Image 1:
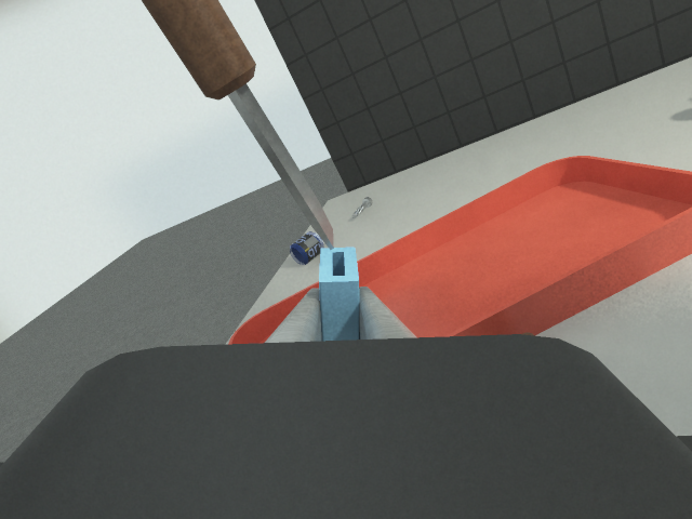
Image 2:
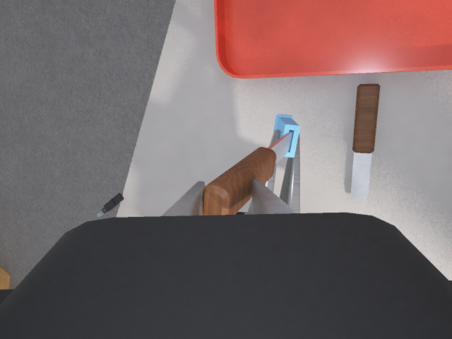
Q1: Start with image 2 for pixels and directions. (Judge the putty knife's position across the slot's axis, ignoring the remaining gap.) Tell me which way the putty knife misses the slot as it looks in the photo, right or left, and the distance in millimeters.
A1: Left, 1 millimeter
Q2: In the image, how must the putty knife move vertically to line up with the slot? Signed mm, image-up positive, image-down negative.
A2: -2 mm
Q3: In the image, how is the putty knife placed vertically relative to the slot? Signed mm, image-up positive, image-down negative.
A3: +2 mm
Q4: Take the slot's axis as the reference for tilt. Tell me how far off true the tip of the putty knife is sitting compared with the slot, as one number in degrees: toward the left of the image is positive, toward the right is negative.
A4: -28°
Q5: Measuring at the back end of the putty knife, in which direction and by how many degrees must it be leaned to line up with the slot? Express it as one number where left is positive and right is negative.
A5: -28°
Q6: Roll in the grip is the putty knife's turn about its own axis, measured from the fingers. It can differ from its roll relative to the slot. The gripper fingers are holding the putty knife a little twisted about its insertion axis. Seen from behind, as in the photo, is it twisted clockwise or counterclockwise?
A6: Clockwise
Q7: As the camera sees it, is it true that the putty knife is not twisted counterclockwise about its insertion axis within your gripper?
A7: Yes
